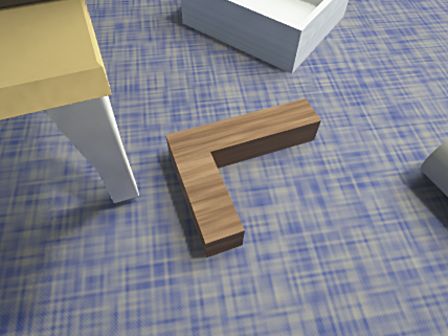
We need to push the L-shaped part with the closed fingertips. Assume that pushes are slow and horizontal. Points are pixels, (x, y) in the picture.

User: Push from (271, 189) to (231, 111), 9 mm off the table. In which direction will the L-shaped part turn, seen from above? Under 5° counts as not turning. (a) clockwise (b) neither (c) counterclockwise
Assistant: c
